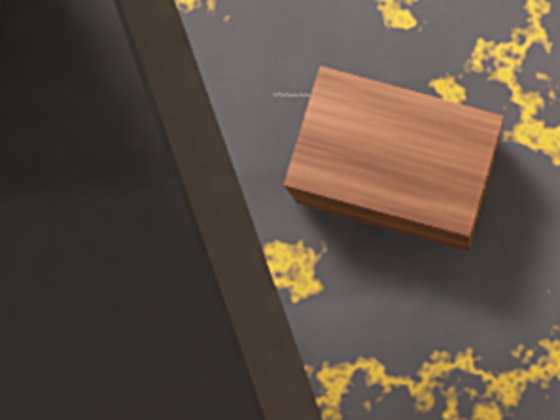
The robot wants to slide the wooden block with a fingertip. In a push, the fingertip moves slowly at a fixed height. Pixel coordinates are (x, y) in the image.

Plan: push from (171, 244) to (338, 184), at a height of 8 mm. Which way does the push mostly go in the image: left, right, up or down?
right

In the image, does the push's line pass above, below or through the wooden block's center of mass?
Through it

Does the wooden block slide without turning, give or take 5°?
Yes.
